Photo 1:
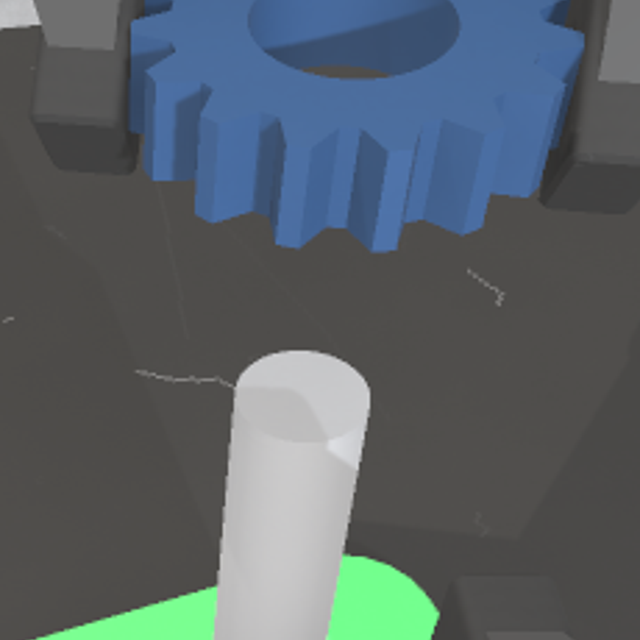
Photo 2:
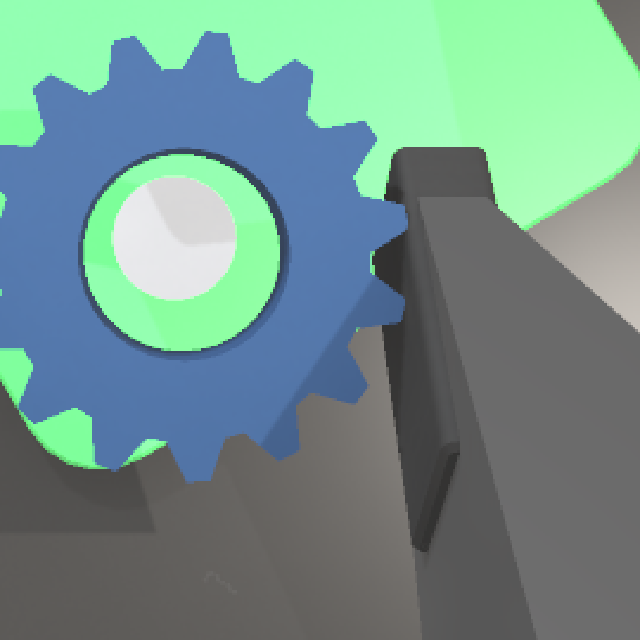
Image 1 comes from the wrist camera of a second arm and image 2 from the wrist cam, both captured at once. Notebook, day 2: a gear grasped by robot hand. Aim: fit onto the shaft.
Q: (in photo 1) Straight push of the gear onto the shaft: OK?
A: Yes. It's lined up and straight, so push it straight on.
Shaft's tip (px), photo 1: (302, 395)
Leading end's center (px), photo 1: (339, 120)
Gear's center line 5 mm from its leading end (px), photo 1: (346, 64)
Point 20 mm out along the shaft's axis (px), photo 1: (325, 223)
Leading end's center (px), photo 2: (181, 252)
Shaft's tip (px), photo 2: (174, 237)
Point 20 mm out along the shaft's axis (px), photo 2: (178, 238)
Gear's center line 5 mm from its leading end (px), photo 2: (183, 253)
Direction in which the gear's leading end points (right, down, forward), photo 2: [0.00, 0.04, 1.00]
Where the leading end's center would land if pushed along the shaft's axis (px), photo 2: (175, 248)
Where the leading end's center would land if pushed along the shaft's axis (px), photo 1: (302, 387)
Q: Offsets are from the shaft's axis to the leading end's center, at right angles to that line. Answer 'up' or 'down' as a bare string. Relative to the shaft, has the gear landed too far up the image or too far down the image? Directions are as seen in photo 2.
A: down
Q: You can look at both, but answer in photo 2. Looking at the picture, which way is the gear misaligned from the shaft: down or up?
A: Down
